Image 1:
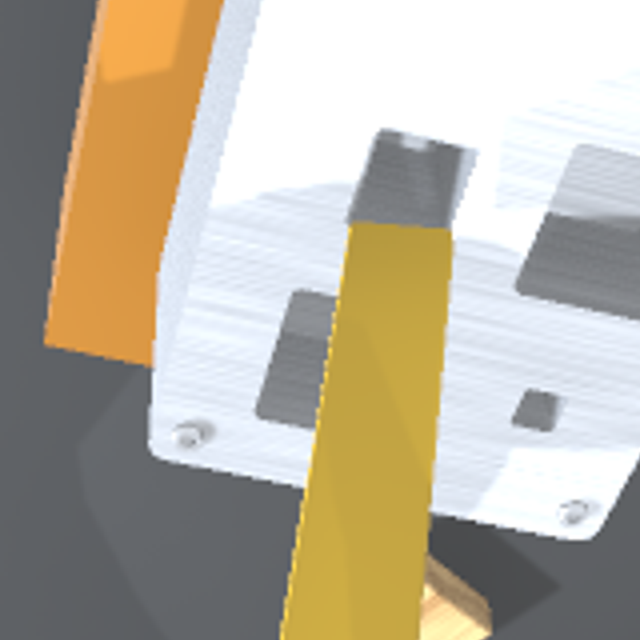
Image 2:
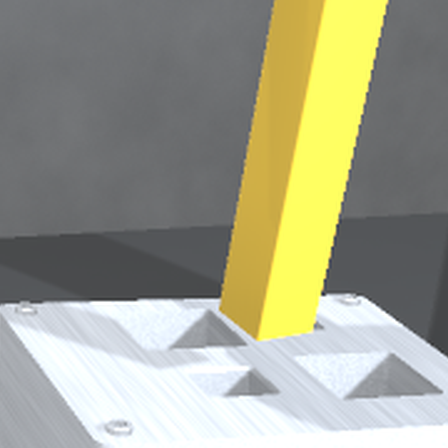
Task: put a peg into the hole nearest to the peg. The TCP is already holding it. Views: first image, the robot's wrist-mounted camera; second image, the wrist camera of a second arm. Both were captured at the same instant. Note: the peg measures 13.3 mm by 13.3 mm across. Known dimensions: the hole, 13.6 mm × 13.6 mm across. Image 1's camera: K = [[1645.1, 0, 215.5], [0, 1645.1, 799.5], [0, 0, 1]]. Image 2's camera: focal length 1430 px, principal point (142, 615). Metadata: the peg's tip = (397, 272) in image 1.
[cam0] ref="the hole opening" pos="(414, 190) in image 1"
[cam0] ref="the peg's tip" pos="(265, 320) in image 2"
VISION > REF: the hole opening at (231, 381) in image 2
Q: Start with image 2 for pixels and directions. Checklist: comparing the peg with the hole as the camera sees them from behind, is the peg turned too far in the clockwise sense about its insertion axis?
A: No
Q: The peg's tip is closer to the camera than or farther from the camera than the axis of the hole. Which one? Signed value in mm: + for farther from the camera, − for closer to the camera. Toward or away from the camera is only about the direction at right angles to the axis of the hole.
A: +1
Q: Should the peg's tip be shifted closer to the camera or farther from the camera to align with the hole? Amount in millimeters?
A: closer, 1 mm
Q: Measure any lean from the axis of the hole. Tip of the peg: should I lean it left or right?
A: Right.
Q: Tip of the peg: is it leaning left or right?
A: Left.
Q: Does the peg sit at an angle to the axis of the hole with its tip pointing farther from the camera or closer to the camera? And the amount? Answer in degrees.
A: farther, 6.7°
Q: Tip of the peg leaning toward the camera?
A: No
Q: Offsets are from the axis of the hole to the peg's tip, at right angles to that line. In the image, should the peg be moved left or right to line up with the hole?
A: Left
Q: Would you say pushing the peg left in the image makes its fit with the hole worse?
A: No
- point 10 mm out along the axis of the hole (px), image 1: (419, 232)
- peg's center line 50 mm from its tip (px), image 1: (365, 522)
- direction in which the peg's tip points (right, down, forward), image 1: [0.14, -0.75, 0.64]
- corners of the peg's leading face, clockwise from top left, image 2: (217, 309), (273, 300), (314, 331), (257, 341)
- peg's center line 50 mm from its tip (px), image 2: (320, 49)
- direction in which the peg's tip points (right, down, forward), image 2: [-0.13, 0.78, 0.61]
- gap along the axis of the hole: 13 mm
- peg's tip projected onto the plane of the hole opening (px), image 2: (256, 383)
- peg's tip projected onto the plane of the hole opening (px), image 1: (392, 218)
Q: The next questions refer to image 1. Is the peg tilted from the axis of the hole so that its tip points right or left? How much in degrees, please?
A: right, 7.0°
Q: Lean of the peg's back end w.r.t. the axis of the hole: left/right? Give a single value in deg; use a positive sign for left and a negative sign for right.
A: +7.0
